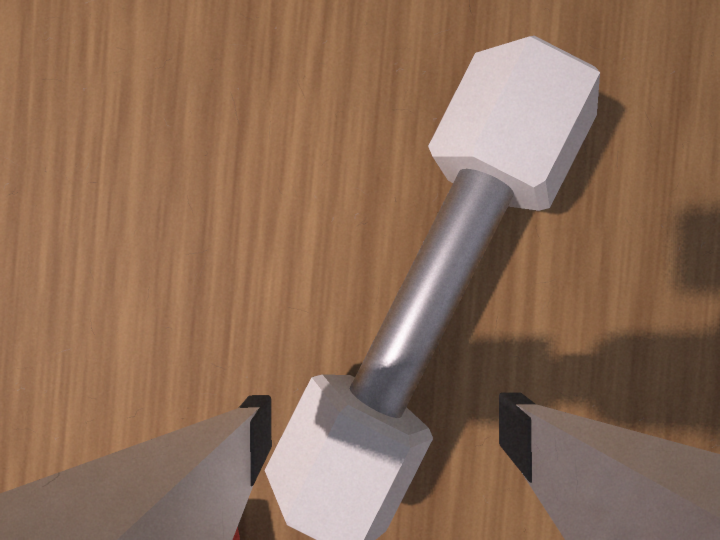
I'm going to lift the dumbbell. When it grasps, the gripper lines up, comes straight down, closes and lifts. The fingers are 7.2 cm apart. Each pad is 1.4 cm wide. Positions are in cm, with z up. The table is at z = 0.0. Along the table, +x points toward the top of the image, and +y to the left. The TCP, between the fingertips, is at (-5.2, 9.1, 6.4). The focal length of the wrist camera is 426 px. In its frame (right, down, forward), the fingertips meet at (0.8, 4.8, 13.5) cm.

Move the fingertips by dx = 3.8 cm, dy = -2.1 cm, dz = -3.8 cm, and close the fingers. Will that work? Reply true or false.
false

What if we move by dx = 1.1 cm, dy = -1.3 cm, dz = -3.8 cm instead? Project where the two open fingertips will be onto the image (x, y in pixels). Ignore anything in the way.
(322, 360) and (499, 358)

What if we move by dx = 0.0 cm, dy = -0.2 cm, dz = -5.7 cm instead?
(302, 376) and (461, 374)
